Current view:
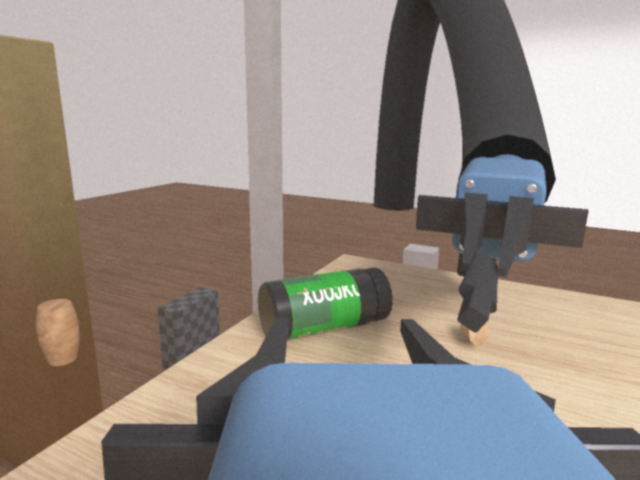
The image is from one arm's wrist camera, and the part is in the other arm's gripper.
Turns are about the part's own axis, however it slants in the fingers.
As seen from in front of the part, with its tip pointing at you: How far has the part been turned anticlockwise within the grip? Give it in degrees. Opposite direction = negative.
-30
